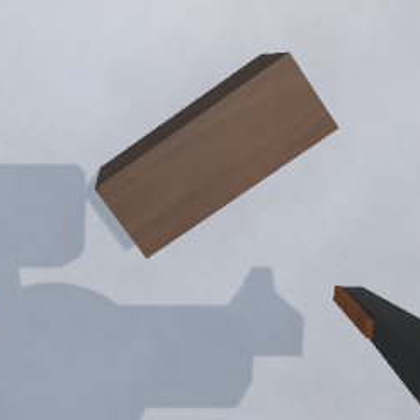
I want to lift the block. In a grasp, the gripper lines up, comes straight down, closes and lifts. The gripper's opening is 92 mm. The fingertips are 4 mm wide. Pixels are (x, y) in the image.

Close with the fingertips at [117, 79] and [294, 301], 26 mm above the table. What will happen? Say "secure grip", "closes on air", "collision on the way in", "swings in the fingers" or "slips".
secure grip
